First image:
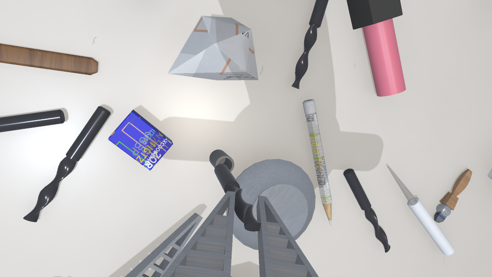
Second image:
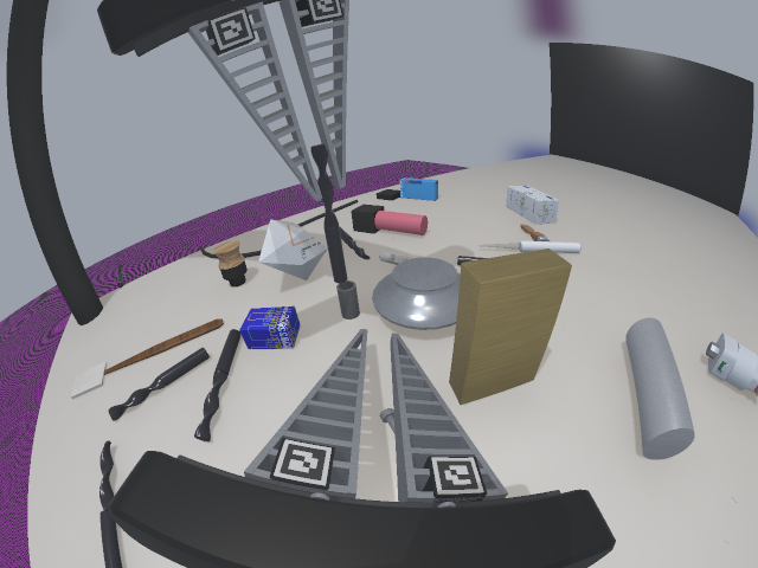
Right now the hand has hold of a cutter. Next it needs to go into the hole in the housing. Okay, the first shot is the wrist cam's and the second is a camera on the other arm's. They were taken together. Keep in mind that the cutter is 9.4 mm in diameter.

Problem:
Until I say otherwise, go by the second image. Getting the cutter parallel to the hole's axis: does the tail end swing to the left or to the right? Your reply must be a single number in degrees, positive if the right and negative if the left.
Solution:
1
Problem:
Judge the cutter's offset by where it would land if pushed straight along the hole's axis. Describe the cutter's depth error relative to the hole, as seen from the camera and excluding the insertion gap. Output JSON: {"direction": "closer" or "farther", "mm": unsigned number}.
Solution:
{"direction": "closer", "mm": 3.5}
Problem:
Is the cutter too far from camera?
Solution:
No
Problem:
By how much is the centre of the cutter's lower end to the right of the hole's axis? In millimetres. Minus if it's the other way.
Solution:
-2.9
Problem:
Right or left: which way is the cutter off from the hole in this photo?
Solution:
It's off to the left.
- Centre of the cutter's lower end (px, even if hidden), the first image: (220, 169)
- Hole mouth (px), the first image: (224, 165)
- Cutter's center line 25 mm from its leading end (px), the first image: (227, 181)
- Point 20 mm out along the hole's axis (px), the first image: (231, 171)
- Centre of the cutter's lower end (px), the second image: (340, 280)
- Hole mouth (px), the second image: (346, 285)
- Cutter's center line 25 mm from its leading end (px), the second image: (335, 247)
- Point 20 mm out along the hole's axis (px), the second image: (342, 260)
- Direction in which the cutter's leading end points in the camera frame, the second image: [0.08, 0.81, 0.58]
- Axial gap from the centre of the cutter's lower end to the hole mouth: 6.8 mm
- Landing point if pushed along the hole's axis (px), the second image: (342, 288)
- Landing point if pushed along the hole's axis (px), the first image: (218, 167)
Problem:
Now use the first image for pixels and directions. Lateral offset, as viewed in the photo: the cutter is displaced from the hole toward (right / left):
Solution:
Left
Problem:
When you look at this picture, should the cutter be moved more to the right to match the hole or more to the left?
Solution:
right
